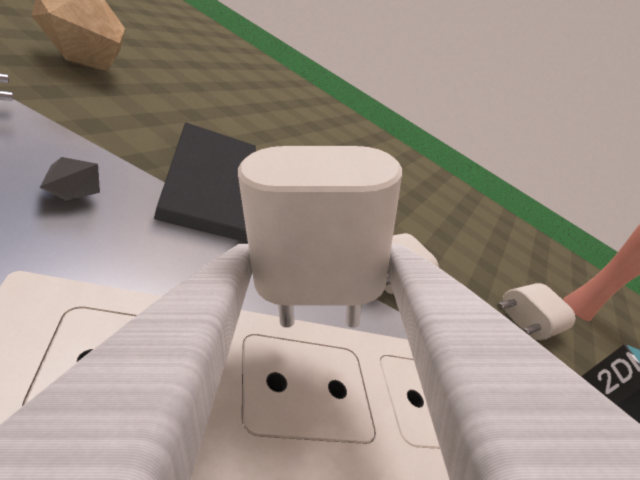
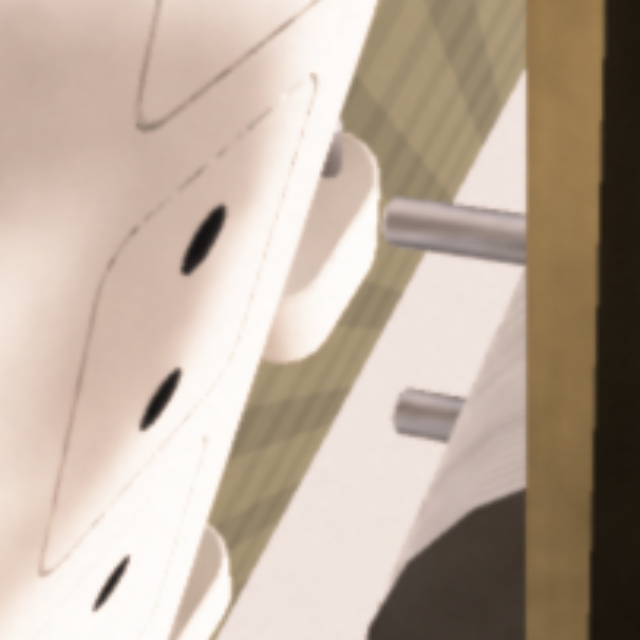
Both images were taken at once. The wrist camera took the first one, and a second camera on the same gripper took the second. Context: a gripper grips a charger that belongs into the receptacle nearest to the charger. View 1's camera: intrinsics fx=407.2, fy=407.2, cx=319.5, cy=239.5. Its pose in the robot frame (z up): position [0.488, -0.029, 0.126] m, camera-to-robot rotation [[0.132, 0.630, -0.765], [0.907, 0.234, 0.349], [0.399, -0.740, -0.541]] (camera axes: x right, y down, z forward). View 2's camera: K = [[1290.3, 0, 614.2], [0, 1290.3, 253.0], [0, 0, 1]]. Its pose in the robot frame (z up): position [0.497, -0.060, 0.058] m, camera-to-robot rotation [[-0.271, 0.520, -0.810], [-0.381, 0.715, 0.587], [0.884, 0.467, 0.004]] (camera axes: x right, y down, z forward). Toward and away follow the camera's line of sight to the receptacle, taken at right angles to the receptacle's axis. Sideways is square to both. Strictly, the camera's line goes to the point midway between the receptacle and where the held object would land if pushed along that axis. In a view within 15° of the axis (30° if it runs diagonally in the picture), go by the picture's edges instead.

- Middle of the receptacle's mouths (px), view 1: [308, 385]
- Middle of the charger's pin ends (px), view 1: [320, 322]
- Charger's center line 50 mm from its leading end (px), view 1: [320, 171]
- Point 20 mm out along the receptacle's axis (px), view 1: [337, 343]
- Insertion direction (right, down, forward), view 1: [-0.40, 0.74, 0.54]
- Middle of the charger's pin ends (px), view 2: [395, 318]
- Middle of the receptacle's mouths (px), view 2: [181, 324]
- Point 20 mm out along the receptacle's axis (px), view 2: [398, 438]
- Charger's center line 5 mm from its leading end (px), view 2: [447, 327]
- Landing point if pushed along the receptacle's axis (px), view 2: [254, 244]
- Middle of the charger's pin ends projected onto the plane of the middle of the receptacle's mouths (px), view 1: [301, 351]
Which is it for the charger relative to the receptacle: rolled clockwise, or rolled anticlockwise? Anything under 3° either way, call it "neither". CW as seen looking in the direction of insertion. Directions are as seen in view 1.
Clockwise
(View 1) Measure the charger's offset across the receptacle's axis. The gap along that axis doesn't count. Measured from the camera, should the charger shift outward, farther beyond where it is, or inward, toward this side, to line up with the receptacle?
Inward
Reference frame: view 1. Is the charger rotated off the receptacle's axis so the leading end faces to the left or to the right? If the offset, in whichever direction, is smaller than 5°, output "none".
Right
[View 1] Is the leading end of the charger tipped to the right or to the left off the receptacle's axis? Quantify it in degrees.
Right, 19°
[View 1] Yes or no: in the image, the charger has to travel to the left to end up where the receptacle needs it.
No
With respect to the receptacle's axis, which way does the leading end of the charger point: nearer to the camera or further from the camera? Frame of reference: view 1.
Further
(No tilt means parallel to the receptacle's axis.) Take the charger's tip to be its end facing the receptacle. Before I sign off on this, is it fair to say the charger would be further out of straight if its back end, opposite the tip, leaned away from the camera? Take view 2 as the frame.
No
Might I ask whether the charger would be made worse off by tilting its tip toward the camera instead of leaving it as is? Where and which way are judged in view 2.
No
